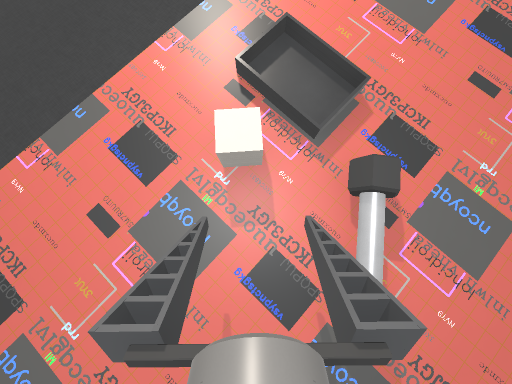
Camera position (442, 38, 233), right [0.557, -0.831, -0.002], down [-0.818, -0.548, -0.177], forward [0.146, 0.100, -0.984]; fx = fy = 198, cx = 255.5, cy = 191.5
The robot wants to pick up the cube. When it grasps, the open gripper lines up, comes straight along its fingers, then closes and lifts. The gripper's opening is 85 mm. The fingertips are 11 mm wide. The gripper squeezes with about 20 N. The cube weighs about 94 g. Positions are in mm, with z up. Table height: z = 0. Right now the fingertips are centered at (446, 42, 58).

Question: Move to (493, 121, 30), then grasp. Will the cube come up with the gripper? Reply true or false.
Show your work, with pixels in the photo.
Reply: Open fingertips: (180, 145) and (258, 144)
Their height above the table: 30 mm
Way in: a finger hits the cube at (258, 150).
Answer: false

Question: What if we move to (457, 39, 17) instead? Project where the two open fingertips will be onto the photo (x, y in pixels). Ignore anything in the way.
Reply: (224, 215) and (302, 214)

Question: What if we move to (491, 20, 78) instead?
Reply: (255, 189) and (362, 188)

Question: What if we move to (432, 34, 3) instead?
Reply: (217, 237) and (292, 236)

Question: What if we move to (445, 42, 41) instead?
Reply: (211, 223) and (300, 222)
